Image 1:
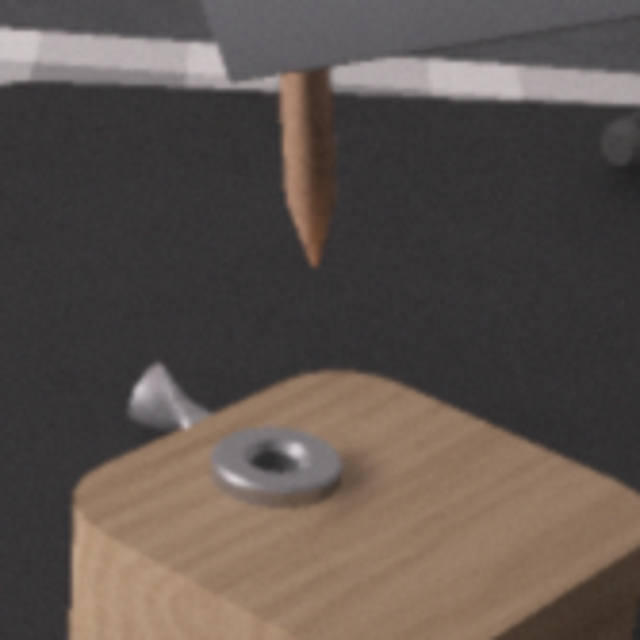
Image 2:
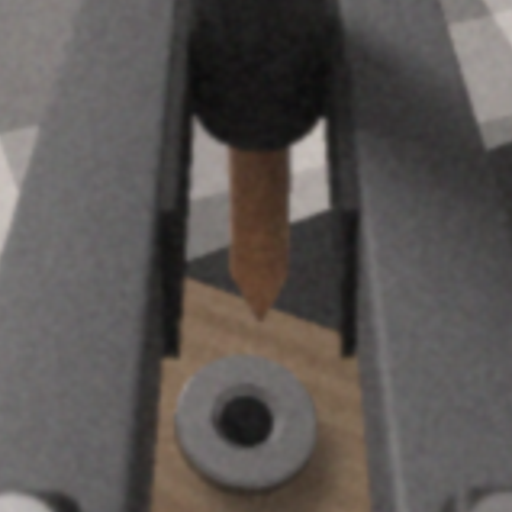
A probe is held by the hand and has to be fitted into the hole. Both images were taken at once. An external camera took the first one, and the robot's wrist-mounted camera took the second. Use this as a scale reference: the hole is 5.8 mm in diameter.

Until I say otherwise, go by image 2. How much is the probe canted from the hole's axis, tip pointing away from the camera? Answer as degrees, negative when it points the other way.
-3
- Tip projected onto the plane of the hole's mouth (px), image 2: (229, 444)
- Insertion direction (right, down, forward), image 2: [-0.12, 0.68, 0.72]
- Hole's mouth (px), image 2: (247, 417)
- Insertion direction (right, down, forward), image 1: [-0.06, 0.83, 0.55]

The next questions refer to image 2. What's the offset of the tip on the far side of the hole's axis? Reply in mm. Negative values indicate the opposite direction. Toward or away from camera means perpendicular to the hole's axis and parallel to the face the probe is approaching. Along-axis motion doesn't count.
-3.4
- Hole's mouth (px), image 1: (277, 456)
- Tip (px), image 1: (315, 263)
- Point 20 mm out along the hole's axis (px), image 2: (273, 317)
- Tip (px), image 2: (260, 319)

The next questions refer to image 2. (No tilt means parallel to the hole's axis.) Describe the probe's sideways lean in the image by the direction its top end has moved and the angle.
Left, 8°
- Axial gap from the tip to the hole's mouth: 24.9 mm

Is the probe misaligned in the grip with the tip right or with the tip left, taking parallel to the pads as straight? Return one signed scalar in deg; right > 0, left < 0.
0
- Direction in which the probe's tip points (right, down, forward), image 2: [0.00, 0.74, 0.67]

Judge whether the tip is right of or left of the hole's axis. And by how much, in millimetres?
1.1 mm left

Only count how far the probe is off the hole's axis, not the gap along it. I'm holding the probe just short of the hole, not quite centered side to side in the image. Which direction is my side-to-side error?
Leftward.
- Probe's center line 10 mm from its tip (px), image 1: (310, 177)
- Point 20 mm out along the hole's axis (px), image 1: (291, 293)
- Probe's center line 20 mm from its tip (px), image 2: (259, 175)
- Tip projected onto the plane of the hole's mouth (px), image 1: (296, 470)

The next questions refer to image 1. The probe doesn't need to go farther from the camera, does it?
Yes, it does.

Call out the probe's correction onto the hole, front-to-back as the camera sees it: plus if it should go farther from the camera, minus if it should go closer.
+2.8 mm

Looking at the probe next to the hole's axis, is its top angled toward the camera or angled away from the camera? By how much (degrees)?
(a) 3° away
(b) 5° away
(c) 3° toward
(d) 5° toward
d

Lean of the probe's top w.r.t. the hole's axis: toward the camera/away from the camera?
Toward
